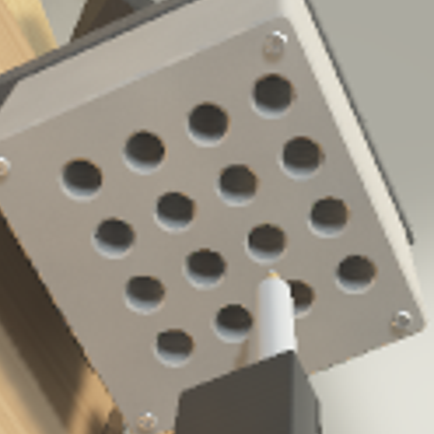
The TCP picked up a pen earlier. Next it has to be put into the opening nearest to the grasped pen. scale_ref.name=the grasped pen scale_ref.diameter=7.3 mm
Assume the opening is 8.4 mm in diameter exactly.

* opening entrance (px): (266, 243)
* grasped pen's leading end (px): (272, 271)
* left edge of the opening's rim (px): (247, 243)
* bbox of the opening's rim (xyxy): [247, 226, 285, 261]
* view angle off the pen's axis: 22°
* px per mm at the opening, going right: 4.5
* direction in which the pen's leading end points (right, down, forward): [-0.03, -0.38, 0.92]
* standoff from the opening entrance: 8.8 mm
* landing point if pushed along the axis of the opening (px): (271, 255)
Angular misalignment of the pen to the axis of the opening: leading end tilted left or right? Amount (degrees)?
1° left
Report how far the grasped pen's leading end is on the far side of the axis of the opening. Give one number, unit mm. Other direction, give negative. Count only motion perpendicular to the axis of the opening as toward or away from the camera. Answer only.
2.8
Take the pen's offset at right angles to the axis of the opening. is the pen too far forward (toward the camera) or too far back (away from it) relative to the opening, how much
too far back, 2.8 mm
